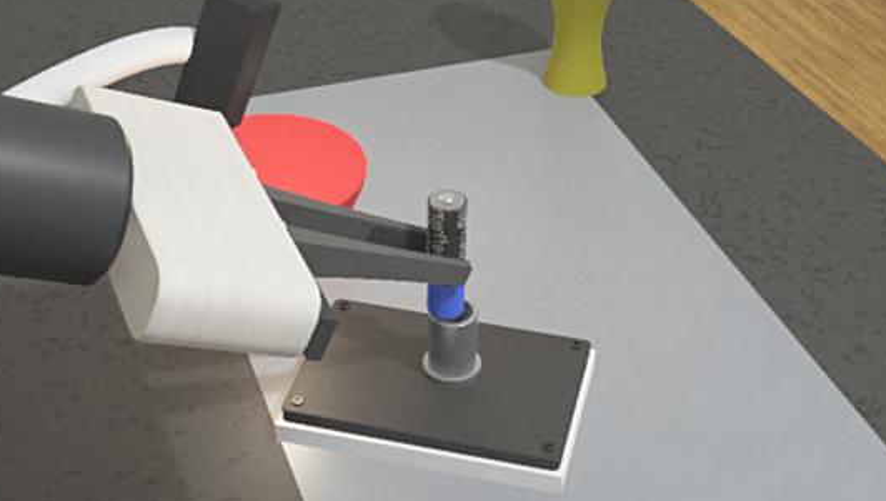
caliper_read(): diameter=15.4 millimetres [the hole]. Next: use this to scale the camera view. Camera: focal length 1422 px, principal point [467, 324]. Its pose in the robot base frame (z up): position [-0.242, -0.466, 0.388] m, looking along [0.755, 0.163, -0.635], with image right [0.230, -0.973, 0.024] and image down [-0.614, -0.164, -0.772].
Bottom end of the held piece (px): [445, 308]
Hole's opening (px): [453, 310]
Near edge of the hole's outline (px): [453, 323]
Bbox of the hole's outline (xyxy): [433, 298, 473, 323]
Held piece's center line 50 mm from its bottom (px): [447, 199]
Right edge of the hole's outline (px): [473, 310]
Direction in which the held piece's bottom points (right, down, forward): [-0.02, 0.77, 0.63]
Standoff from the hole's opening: 2.0 mm
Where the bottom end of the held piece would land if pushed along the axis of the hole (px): [445, 312]
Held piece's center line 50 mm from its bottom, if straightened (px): [447, 199]
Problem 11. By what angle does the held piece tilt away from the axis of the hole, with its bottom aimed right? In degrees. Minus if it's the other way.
0
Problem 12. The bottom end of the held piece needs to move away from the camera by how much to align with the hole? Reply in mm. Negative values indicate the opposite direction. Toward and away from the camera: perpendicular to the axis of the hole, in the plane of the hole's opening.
1.0
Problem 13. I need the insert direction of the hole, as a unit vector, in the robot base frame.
[0.00, 0.00, -1.00]
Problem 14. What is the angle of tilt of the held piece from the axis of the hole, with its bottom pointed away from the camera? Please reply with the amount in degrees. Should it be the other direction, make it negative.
0
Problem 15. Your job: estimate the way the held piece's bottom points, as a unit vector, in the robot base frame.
[0.00, 0.00, -1.00]
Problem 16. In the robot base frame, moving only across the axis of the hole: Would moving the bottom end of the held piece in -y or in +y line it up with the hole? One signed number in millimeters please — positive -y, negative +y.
2.8
